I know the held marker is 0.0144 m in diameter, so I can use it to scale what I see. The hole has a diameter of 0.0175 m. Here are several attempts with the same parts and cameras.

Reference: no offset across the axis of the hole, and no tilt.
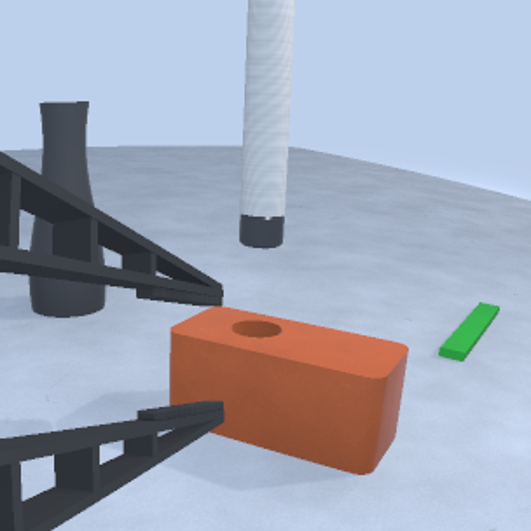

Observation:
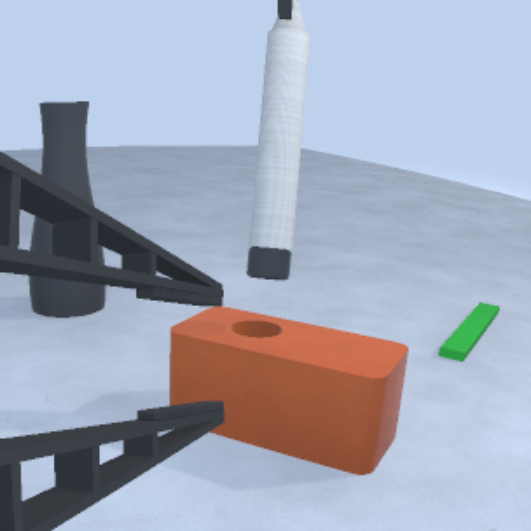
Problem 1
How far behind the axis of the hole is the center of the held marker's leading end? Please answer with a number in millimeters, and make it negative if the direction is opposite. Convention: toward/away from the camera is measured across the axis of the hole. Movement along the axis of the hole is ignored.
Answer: 3
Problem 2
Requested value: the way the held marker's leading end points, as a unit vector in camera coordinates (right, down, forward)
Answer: [-0.09, 0.99, 0.14]
